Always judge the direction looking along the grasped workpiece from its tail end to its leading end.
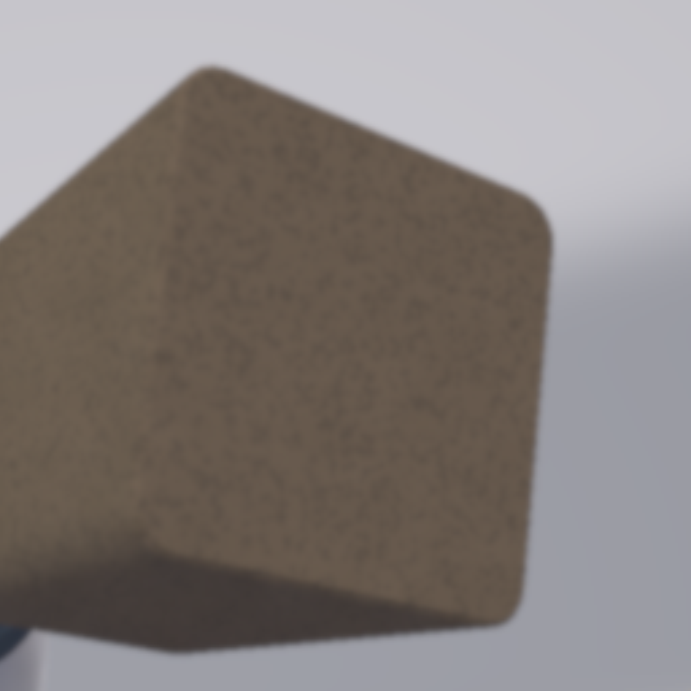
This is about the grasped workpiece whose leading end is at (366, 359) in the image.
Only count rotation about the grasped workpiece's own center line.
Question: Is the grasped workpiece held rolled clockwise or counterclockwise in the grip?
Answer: clockwise
